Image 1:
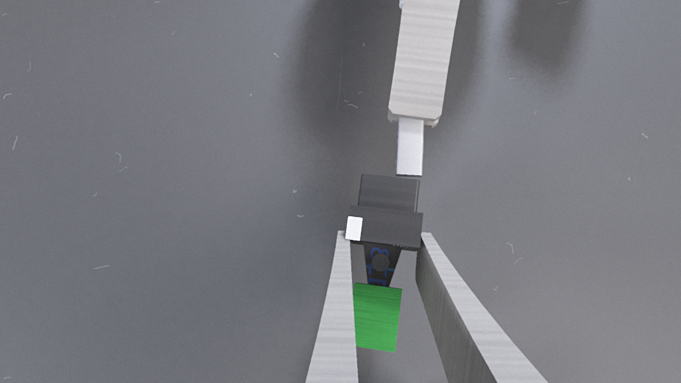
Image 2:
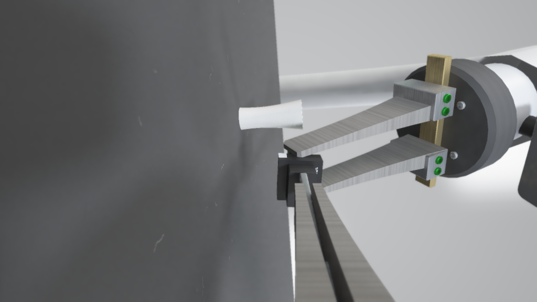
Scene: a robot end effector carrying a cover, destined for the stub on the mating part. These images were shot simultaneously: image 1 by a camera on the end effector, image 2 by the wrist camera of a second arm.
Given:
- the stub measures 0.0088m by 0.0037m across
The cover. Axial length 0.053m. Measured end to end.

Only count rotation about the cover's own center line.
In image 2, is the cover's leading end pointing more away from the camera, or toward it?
Toward
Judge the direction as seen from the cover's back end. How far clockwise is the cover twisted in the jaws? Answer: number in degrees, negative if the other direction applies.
-7
